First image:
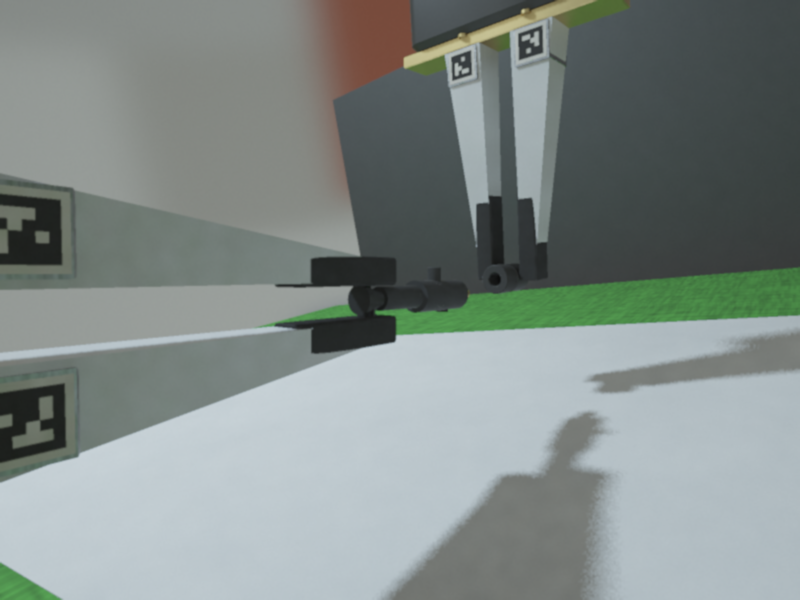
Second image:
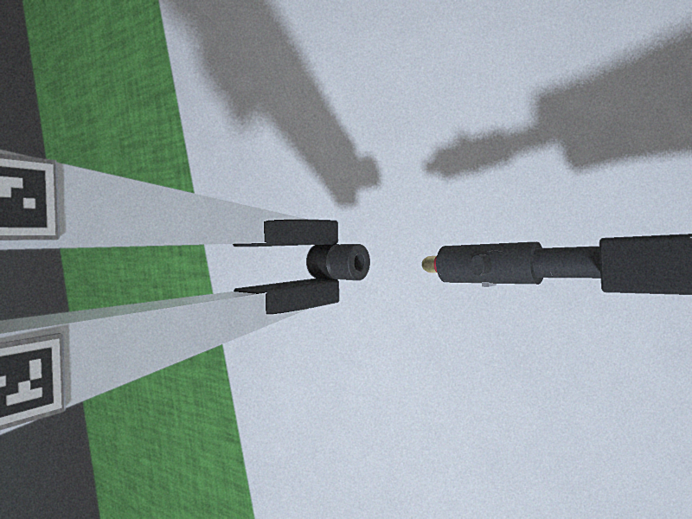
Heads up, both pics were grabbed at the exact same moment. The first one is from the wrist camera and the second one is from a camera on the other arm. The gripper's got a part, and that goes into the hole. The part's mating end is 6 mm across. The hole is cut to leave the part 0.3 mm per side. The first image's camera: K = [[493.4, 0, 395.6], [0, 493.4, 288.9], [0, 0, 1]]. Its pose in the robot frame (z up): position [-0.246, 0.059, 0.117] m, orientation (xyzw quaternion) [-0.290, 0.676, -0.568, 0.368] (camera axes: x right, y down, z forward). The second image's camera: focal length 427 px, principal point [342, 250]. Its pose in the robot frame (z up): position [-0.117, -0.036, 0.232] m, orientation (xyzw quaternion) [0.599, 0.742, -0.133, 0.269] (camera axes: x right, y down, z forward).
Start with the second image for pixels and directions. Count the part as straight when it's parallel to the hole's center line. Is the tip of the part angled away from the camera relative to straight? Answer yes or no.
yes
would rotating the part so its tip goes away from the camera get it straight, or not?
no
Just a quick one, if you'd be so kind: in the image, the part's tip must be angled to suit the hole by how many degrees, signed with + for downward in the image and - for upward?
-2°
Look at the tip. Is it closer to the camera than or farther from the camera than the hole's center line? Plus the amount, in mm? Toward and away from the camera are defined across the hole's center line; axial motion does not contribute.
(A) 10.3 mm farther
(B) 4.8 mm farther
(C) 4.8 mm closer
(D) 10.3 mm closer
B
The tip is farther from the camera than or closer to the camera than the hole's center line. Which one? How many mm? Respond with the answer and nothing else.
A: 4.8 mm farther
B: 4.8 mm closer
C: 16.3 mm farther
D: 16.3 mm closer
A
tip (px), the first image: [465, 293]
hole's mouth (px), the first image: [494, 279]
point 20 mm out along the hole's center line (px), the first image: [472, 282]
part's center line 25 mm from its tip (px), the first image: [434, 295]
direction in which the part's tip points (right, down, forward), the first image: [0.62, -0.02, 0.78]
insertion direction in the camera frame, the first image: [0.65, -0.07, 0.75]
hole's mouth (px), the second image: [359, 262]
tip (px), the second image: [424, 264]
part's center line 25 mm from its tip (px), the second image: [492, 263]
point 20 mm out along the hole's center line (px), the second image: [404, 263]
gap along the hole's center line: 25.6 mm
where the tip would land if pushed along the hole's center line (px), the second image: [367, 262]
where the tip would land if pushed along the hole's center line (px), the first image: [494, 289]
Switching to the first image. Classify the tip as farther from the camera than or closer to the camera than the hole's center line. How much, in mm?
1.0 mm farther
